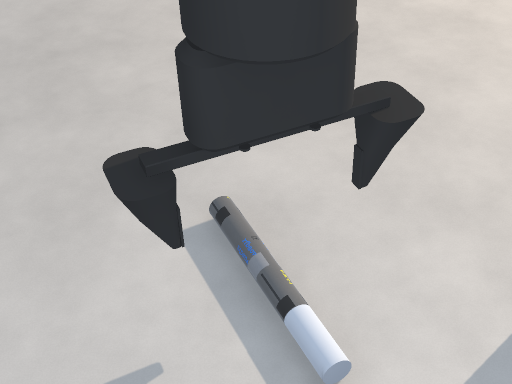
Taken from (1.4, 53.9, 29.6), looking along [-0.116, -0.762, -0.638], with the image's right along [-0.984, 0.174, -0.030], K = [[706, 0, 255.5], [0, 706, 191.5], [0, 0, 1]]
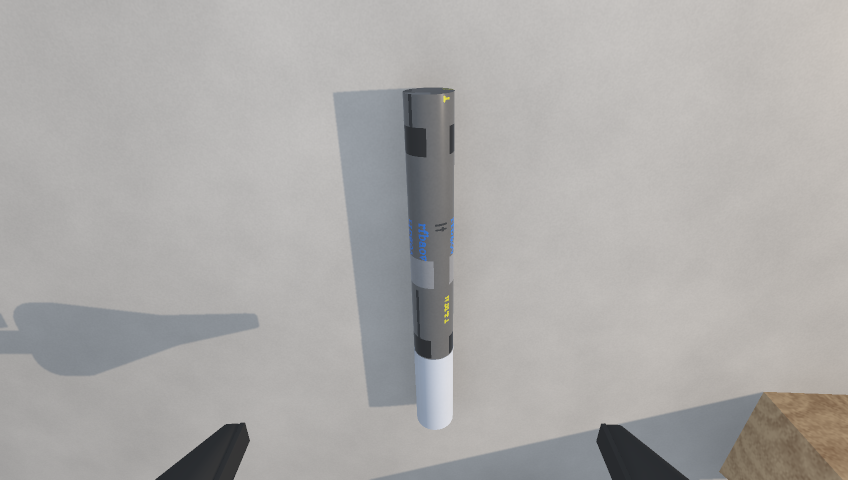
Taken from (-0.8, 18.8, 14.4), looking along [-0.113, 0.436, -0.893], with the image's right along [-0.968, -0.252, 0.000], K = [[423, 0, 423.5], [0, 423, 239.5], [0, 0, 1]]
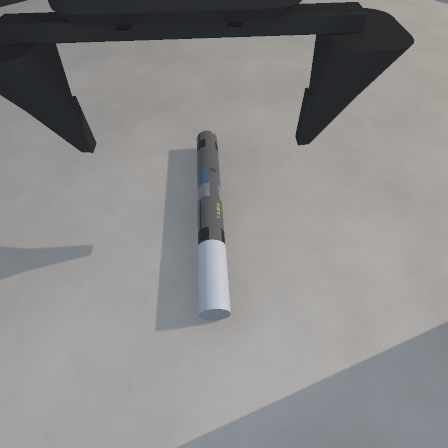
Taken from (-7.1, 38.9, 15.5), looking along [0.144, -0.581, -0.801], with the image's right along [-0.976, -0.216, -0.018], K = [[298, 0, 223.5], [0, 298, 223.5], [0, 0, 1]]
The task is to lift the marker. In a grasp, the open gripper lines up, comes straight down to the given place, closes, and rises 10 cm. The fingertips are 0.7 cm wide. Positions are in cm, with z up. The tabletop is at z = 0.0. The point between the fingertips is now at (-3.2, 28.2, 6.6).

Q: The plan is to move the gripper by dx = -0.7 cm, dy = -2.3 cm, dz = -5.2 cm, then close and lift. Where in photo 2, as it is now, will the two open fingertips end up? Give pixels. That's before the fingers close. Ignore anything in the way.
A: (326, 266) and (590, 266)

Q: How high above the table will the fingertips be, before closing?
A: 1.4 cm

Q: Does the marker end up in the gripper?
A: No.

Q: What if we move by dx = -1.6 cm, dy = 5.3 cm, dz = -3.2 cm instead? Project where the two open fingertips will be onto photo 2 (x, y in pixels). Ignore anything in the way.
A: (309, 458) and (547, 459)
